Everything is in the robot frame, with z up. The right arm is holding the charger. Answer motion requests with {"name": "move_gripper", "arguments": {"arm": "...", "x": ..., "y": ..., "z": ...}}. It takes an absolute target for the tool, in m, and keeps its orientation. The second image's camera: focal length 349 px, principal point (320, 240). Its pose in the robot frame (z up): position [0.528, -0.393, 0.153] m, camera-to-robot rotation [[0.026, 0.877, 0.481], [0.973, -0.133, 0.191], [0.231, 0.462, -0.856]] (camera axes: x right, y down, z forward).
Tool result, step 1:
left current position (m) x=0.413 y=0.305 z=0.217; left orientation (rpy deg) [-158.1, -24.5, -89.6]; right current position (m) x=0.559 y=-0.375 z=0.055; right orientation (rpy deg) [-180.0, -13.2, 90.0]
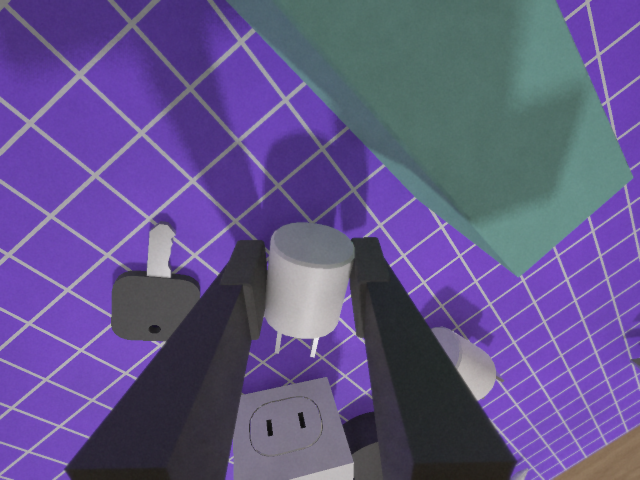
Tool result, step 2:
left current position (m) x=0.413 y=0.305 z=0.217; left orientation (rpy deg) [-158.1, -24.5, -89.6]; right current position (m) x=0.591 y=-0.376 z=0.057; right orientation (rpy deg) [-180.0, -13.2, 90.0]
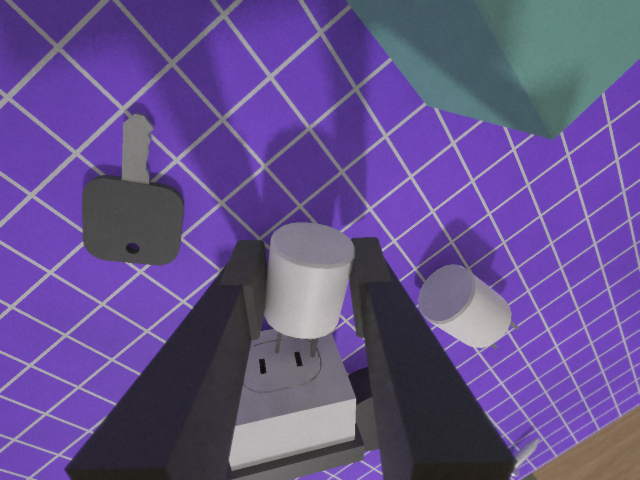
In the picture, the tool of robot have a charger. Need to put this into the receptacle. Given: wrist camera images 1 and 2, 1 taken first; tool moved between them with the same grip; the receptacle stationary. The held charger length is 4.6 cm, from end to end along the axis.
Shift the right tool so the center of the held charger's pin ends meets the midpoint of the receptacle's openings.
{"name": "move_gripper", "arguments": {"arm": "right", "x": 0.592, "y": -0.382, "z": 0.061}}

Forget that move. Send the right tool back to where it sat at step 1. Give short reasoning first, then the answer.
Now at x=0.591 y=-0.376 z=0.057
Move by x=-0.032 y=0.001 z=-0.002
x: 0.591 - 0.032 = 0.559
y: -0.376 + 0.001 = -0.375
z: 0.057 - 0.002 = 0.055
=> {"name": "move_gripper", "arguments": {"arm": "right", "x": 0.559, "y": -0.375, "z": 0.055}}
